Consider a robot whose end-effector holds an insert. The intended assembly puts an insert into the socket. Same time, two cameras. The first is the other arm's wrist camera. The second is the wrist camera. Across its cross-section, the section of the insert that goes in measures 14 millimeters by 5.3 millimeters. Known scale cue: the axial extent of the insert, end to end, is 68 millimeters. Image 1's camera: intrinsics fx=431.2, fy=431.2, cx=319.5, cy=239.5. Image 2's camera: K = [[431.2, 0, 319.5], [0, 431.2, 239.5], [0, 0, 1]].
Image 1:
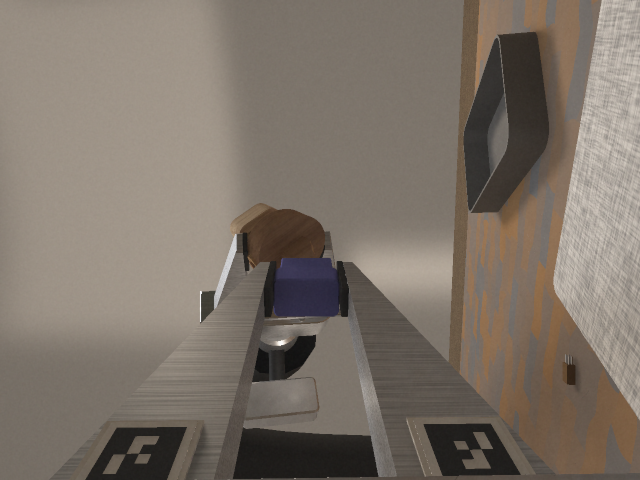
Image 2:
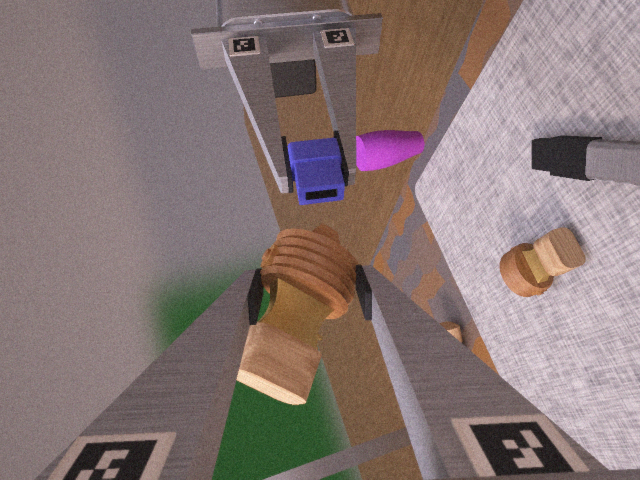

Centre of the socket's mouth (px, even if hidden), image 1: (306, 271)
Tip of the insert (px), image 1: (306, 256)
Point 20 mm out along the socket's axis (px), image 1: (306, 255)
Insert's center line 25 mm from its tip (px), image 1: (283, 242)
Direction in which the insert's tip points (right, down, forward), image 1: [0.49, 0.24, -0.84]
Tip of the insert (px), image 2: (328, 229)
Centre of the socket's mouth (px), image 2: (321, 194)
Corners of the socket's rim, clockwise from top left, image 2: (305, 192), (337, 188), (337, 196), (305, 200)
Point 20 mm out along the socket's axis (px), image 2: (329, 231)
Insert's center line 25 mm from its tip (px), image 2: (309, 279)
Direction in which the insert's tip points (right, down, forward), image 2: [0.32, -0.79, 0.53]
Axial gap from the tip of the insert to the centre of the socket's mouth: 18.8 mm
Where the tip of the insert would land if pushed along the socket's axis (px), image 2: (321, 194)
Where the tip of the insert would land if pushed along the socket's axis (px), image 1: (306, 271)
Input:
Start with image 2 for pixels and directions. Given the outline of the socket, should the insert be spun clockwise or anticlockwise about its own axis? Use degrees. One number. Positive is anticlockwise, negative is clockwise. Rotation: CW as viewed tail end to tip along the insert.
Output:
29
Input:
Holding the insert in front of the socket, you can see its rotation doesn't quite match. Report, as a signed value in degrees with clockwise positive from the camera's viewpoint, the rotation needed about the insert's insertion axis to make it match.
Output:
-29 degrees
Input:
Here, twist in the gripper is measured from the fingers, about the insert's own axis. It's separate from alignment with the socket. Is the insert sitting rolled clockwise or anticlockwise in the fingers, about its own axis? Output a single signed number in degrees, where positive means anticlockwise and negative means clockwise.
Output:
-29
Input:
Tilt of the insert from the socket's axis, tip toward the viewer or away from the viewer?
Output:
Away
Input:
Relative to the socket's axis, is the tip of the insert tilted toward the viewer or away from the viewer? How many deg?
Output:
5° away
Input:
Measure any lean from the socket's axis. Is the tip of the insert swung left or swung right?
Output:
It's swung right.
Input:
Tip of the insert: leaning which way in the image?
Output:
Right
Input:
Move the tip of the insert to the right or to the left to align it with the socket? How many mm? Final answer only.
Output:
0.0 mm
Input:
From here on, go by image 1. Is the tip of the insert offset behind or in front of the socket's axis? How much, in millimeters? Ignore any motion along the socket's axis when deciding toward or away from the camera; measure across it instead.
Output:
0.0 mm
